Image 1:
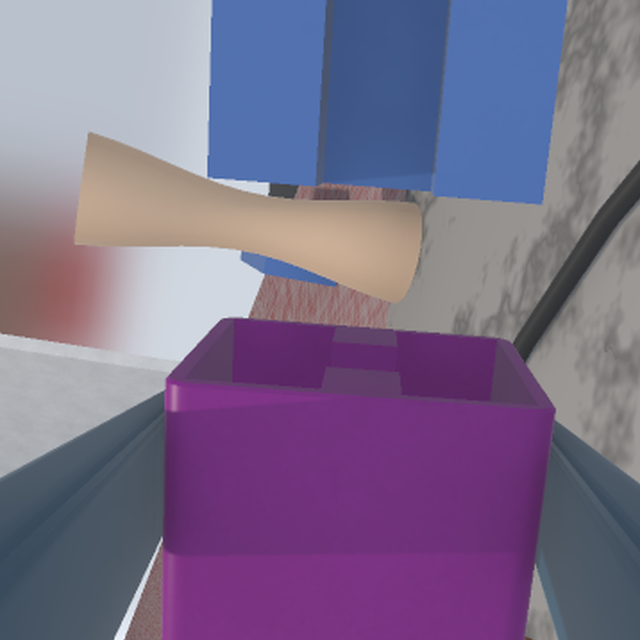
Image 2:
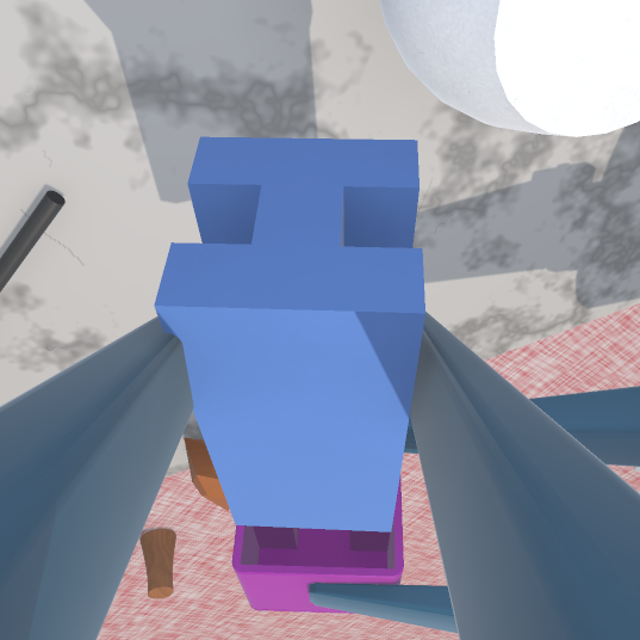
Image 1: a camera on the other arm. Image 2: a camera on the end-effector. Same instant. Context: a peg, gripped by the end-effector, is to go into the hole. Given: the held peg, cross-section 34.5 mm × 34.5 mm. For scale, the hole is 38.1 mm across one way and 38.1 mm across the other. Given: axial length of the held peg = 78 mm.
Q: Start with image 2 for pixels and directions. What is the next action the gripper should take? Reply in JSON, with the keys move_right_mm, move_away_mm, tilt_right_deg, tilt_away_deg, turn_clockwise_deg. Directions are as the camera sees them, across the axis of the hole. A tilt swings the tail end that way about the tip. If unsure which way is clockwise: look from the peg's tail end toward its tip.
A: {"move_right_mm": 0.0, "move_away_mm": -0.1, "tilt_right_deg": 0, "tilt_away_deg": 0, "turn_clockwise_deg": -1}

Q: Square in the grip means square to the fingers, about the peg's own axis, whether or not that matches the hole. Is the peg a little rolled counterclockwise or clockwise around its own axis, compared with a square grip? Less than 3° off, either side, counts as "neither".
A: neither
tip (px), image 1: (378, 185)
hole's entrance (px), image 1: (364, 356)
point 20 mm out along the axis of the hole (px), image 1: (376, 192)
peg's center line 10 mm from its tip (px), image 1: (384, 96)
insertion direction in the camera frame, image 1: [-0.08, 0.95, 0.30]
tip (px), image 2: (317, 456)
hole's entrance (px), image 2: (320, 492)
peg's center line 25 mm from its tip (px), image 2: (313, 403)
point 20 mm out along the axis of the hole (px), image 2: (317, 458)
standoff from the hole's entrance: 20.8 mm
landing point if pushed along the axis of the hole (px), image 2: (320, 491)
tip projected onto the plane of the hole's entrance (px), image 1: (365, 356)

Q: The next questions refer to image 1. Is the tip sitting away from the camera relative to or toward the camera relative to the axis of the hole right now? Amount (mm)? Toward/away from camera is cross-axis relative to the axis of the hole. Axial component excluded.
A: 0.0 mm
